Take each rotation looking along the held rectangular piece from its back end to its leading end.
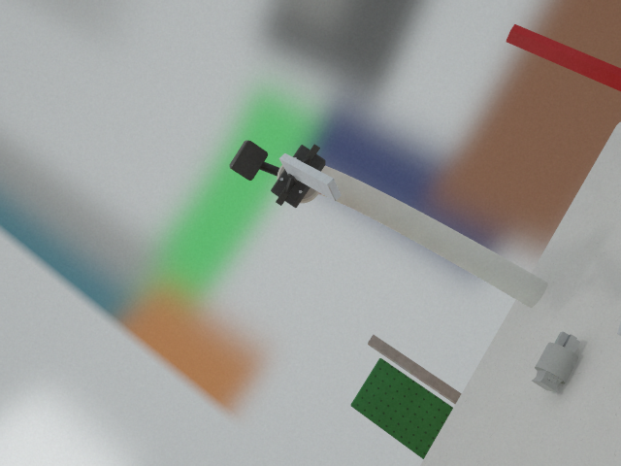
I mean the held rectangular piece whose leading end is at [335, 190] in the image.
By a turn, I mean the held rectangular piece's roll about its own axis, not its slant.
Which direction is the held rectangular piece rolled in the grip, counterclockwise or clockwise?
Counterclockwise
